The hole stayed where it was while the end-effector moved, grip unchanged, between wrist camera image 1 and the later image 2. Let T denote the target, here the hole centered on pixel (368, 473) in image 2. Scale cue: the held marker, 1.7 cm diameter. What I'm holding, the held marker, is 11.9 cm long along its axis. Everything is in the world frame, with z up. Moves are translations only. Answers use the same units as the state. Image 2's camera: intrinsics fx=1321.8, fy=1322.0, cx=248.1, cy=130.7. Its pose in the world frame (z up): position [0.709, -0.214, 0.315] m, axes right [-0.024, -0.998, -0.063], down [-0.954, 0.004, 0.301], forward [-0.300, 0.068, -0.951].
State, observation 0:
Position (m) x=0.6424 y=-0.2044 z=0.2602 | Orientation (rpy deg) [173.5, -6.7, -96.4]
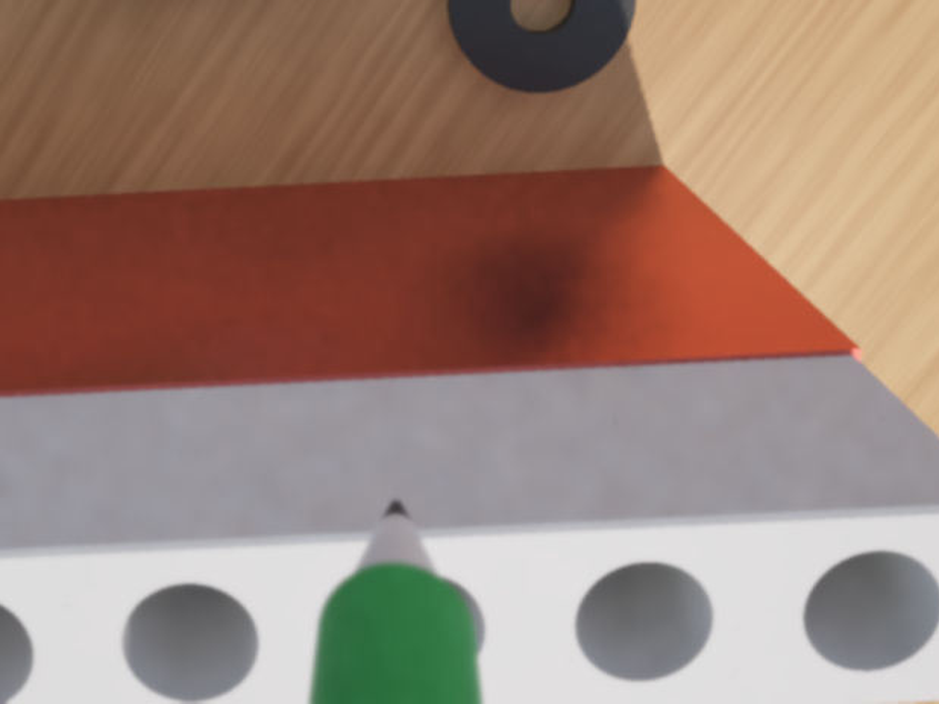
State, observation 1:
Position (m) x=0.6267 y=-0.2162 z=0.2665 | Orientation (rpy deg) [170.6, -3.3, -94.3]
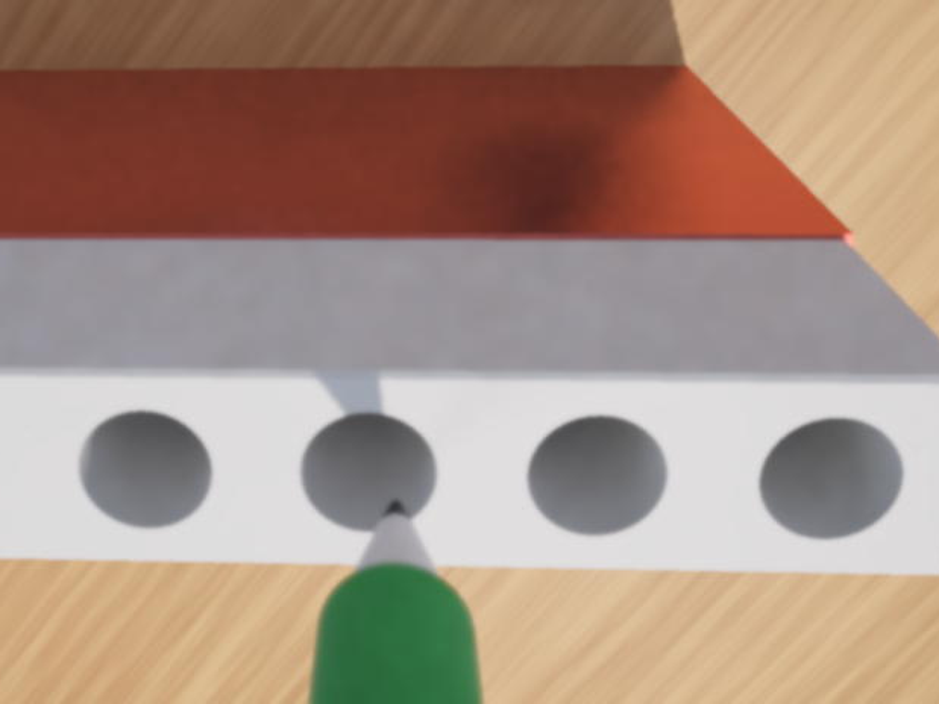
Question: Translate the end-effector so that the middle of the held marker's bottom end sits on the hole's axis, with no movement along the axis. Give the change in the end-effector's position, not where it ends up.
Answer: x=0.0006 y=0.0035 z=0.0000
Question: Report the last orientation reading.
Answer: [170.6, -3.3, -94.3]
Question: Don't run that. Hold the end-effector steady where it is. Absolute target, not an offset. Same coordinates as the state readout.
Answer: x=0.6267 y=-0.2162 z=0.2665
